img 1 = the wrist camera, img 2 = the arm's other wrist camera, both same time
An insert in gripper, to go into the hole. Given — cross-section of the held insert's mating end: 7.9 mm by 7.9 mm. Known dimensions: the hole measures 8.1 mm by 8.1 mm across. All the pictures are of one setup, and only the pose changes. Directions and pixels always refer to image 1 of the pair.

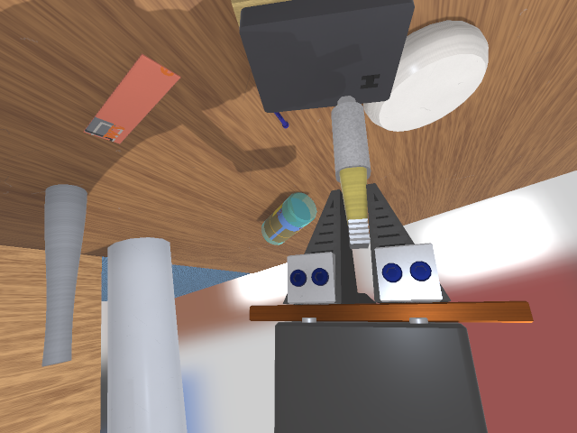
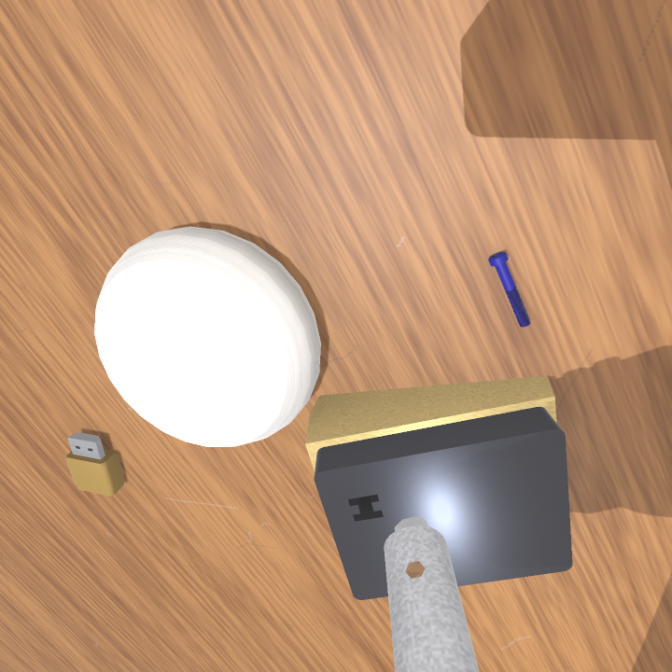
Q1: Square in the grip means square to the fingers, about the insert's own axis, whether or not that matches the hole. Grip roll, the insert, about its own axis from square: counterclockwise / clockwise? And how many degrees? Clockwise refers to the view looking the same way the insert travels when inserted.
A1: 12 deg clockwise
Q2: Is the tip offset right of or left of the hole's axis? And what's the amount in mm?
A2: 11.6 mm left
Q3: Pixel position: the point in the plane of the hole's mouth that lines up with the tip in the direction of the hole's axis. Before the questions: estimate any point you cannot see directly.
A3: (344, 85)
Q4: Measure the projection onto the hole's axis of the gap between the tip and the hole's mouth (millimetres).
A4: 8.1

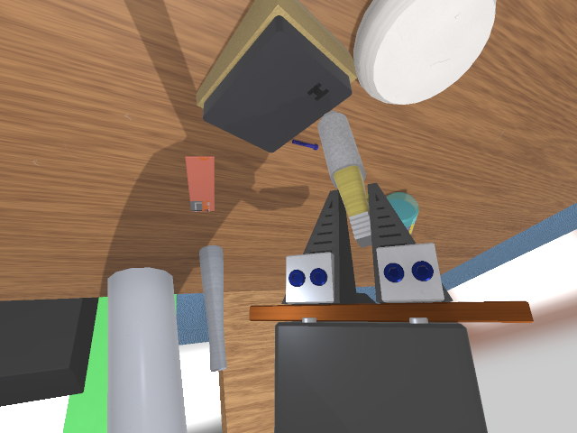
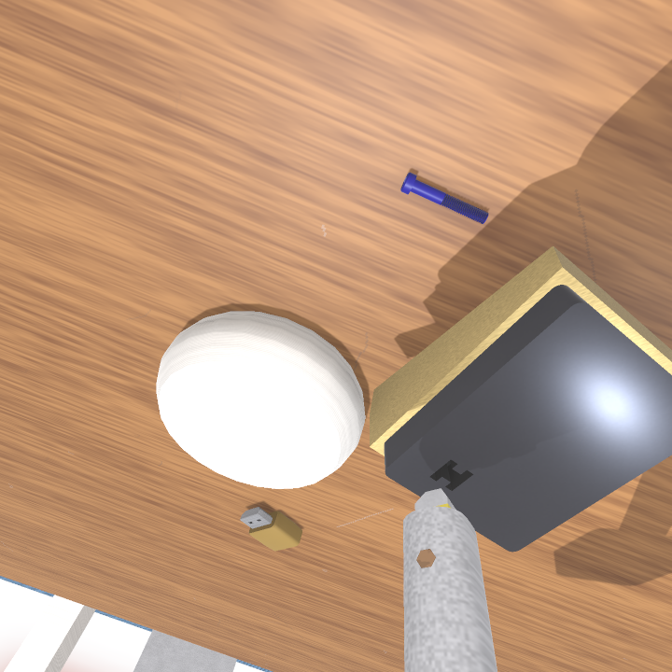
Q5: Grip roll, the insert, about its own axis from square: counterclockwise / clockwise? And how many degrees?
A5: 1 deg counterclockwise
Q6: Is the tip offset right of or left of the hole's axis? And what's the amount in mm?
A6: 4.1 mm right
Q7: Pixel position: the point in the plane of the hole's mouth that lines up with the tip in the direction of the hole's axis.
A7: (327, 99)
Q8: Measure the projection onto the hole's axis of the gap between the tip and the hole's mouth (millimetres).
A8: 10.6

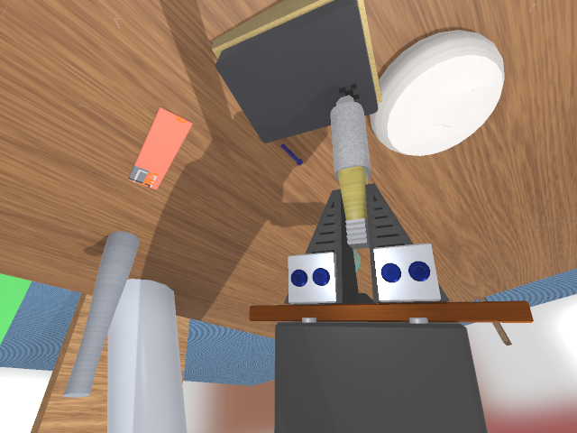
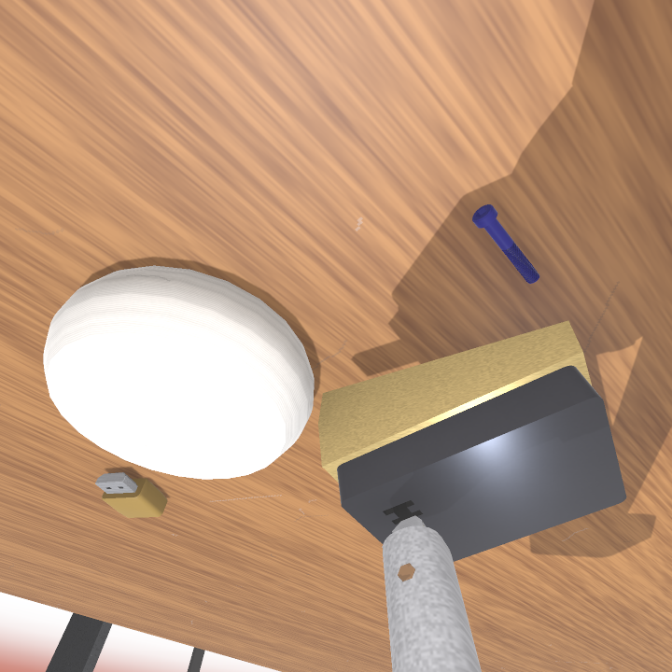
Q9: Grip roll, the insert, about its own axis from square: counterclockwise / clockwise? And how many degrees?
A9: 0 deg
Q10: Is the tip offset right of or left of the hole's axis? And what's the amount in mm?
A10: 1.6 mm left
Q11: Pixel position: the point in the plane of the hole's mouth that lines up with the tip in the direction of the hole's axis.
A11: (345, 94)
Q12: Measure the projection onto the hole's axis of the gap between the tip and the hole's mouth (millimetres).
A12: 3.5

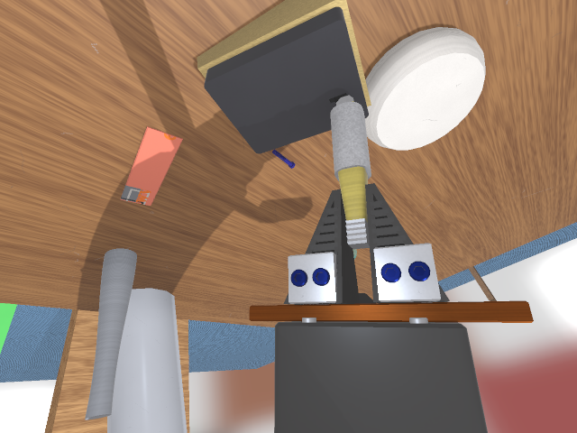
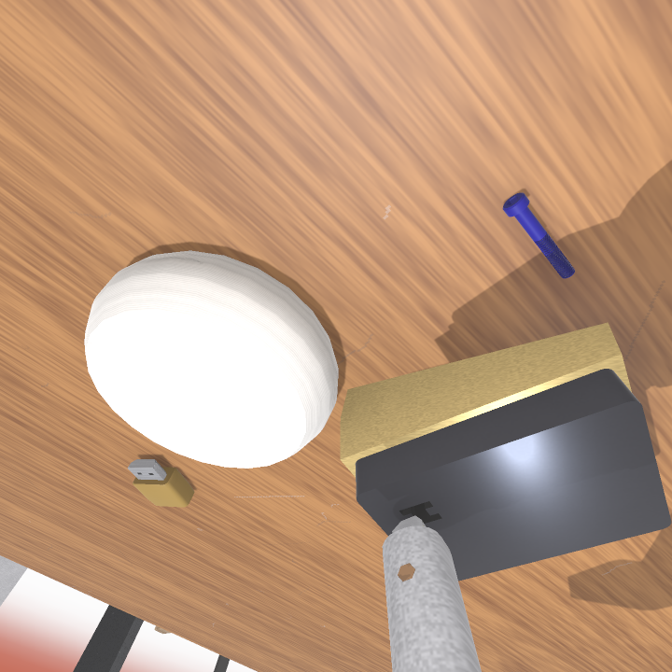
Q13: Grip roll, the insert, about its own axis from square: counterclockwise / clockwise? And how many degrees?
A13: 0 deg
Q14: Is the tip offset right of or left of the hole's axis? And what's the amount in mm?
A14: 3.0 mm right
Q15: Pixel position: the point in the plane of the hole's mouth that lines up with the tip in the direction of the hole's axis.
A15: (345, 98)
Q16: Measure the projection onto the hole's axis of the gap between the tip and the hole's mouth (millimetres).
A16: 0.7

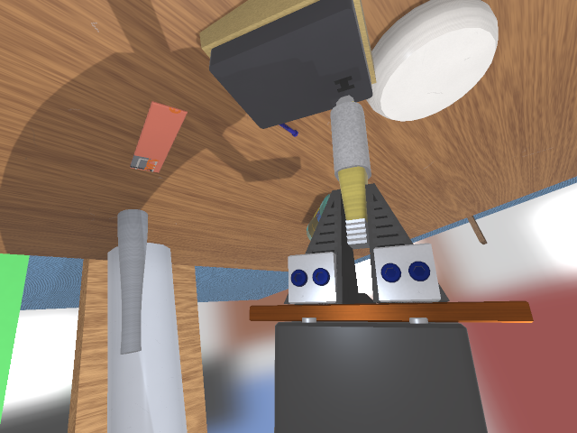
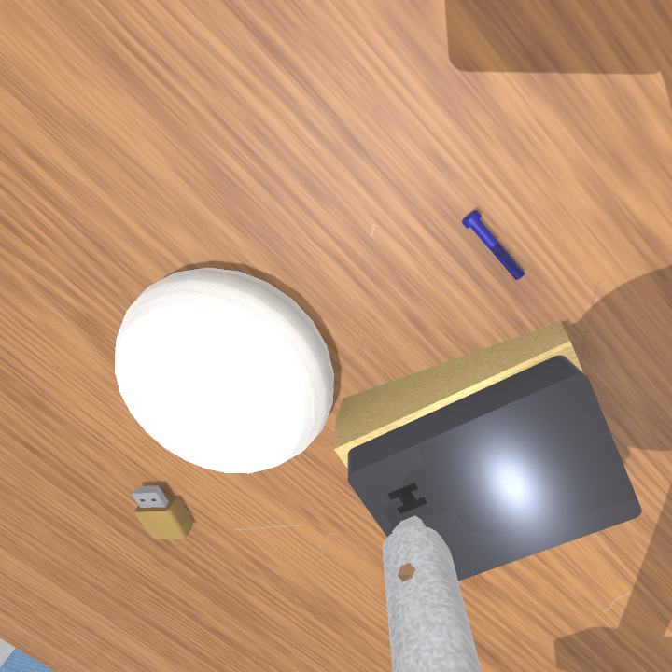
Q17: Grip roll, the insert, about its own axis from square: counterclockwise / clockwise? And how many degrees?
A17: 0 deg
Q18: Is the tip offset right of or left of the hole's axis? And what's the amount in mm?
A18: 0.0 mm
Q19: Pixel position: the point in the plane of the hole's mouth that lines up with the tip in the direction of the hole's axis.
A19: (344, 84)
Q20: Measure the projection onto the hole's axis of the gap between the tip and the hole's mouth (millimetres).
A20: 8.6

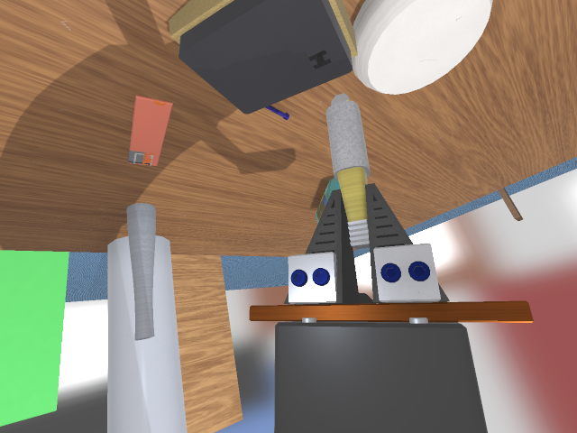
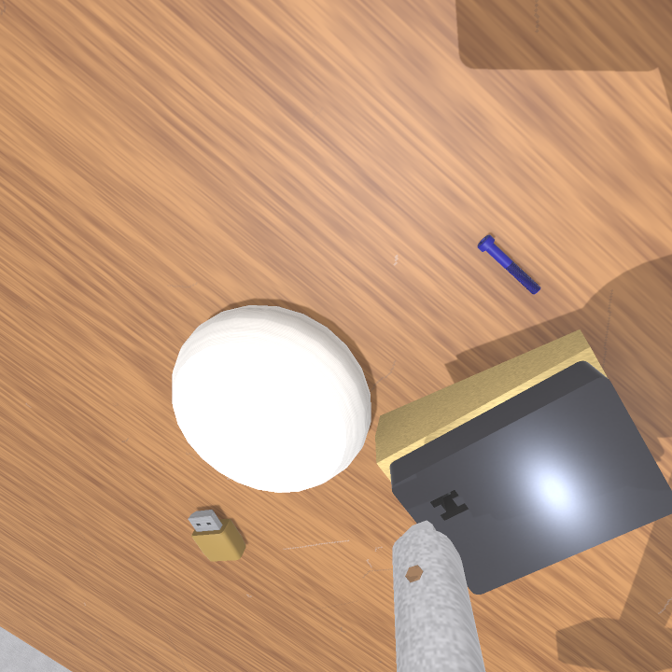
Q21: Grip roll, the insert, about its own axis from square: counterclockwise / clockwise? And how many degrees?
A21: 0 deg
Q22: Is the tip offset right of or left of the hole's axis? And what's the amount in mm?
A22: 7.7 mm right
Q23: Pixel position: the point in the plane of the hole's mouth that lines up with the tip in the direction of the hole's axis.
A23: (337, 70)
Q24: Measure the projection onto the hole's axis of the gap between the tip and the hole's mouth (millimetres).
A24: 15.0
